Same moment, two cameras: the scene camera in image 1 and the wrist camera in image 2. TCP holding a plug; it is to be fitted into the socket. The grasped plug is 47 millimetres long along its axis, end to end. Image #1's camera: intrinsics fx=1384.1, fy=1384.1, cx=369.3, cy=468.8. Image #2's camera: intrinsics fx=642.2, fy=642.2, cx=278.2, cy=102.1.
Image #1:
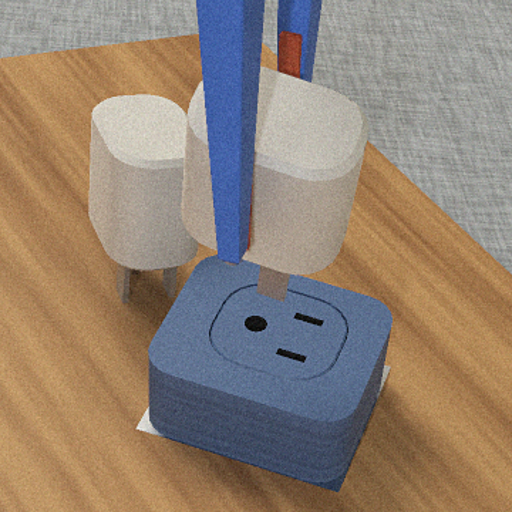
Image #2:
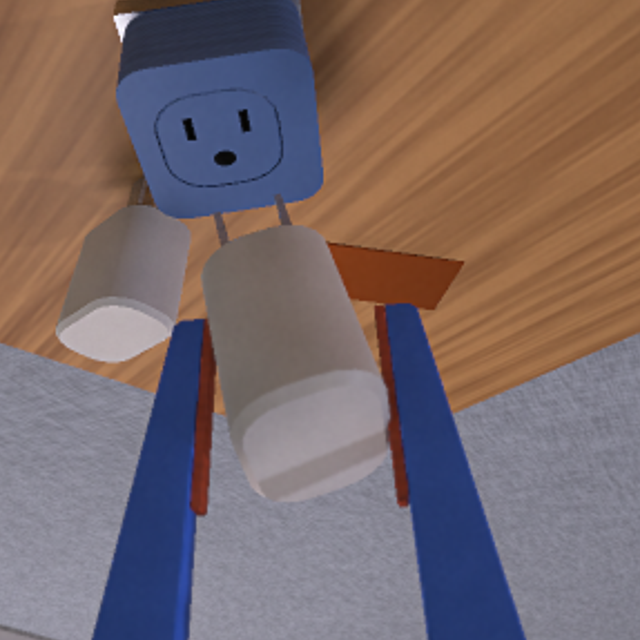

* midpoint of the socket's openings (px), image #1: (279, 330)
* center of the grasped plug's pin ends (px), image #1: (257, 266)
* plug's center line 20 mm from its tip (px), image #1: (266, 207)
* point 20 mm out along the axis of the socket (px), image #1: (285, 267)
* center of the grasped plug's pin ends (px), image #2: (254, 229)
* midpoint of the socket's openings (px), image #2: (220, 141)
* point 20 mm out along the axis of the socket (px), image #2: (224, 207)
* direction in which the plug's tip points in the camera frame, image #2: [-0.24, -0.55, 0.80]
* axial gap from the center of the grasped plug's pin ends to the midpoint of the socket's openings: 23 mm
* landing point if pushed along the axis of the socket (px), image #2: (246, 151)
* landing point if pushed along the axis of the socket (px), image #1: (252, 340)
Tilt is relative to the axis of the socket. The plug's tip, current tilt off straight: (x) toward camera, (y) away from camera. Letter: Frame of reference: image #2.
y
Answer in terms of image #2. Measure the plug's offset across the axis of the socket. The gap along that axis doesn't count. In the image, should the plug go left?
Yes
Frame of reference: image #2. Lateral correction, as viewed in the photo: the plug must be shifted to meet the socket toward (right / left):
Left
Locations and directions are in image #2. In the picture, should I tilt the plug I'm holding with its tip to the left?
No
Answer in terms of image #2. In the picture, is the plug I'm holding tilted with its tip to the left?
Yes
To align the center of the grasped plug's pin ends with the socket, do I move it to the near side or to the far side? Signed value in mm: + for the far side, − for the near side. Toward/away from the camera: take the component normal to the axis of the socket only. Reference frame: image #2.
-4
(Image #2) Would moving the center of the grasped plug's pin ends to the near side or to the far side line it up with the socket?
near side
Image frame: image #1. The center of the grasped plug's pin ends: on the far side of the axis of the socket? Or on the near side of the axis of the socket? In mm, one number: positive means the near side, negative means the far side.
4
